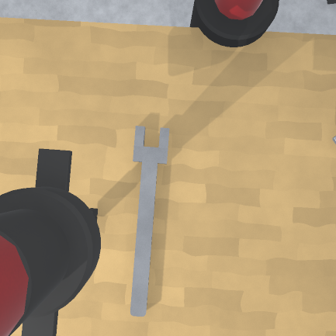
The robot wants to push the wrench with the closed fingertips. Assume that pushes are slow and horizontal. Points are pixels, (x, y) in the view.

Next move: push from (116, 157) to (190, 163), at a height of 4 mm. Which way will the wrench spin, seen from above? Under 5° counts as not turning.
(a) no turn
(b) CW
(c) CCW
b
